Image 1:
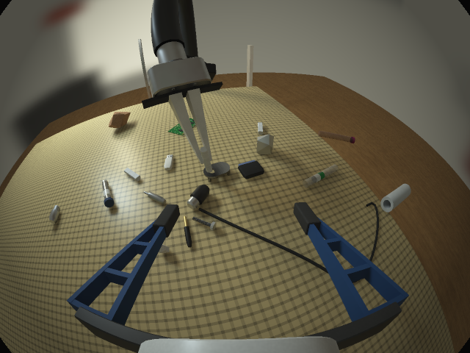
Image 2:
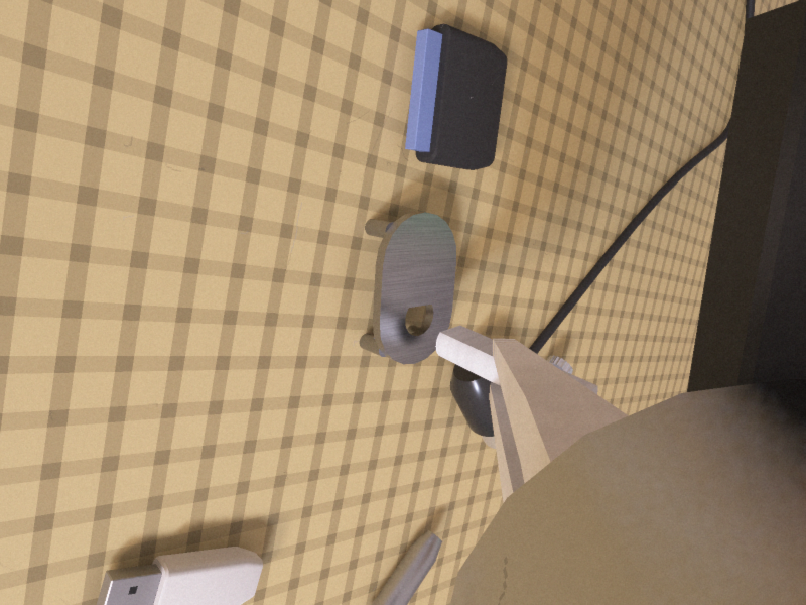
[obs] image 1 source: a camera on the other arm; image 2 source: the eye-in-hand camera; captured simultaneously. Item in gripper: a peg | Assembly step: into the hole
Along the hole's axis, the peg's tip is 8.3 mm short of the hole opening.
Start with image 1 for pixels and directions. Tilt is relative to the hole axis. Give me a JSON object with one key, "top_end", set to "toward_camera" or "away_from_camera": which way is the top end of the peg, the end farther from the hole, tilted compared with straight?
{"top_end": "toward_camera"}
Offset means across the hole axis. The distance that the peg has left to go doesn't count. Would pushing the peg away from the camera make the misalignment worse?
No
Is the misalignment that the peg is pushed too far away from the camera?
No
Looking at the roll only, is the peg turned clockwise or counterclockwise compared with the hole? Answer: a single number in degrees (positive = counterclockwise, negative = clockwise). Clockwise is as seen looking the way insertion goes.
3.6
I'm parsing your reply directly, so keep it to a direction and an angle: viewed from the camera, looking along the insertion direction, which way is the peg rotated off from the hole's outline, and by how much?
counterclockwise 3.6°
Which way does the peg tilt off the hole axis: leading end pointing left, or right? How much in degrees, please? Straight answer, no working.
right, 5.7°
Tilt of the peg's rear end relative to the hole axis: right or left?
left
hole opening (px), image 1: (212, 170)
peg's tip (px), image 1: (209, 169)
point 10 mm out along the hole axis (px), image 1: (211, 166)
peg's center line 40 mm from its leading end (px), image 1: (204, 151)
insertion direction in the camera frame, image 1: [0.00, 0.71, 0.70]
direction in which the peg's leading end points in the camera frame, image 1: [0.08, 0.62, 0.78]
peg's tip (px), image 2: (448, 338)
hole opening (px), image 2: (419, 316)
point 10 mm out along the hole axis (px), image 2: (443, 324)
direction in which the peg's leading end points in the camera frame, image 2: [-0.71, -0.32, 0.62]
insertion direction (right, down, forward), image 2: [-0.67, -0.21, 0.71]
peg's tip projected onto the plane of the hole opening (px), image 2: (429, 331)
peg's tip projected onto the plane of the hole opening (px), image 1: (210, 173)
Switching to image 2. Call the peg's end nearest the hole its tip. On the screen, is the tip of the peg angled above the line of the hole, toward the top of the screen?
Yes
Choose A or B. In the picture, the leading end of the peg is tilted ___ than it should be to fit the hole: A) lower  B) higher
B
